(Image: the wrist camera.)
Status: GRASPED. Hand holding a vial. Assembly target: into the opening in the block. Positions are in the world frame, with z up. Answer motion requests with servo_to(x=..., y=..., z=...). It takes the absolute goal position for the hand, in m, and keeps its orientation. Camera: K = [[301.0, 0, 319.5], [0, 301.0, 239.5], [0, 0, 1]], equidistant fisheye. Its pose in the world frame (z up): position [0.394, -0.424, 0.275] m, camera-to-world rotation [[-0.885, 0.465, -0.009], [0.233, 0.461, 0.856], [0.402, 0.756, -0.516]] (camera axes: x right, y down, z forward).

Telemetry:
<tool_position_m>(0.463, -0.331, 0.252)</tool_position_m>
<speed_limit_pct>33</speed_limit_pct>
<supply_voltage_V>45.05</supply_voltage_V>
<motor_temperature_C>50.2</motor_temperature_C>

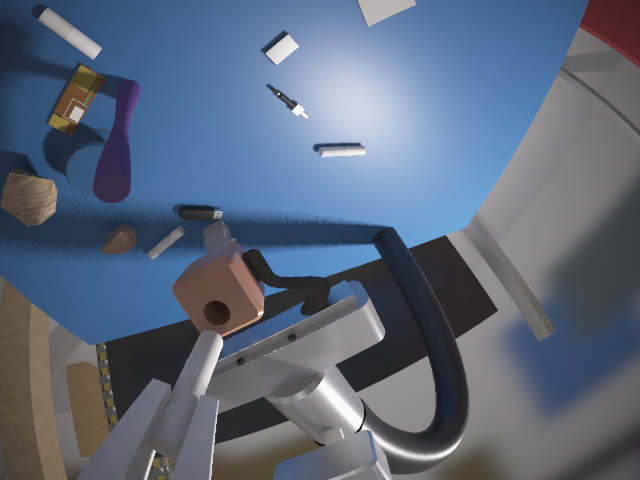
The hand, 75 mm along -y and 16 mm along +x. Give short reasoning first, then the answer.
Now at (0.463, -0.331, 0.252)
Move by (0.016, -0.075, 0.000)
x: 0.463 + 0.016 = 0.479
y: -0.331 - 0.075 = -0.406
z: 0.252 + 0.000 = 0.252
So: servo_to(x=0.479, y=-0.406, z=0.252)

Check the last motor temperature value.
50.2 C

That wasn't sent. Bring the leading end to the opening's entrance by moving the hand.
servo_to(x=0.456, y=-0.333, z=0.242)
